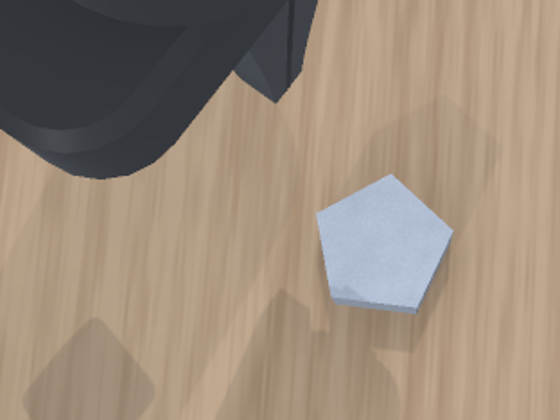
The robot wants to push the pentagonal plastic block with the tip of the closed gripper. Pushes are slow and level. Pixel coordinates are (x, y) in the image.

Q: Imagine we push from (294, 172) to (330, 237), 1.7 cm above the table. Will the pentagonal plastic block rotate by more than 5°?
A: Yes.
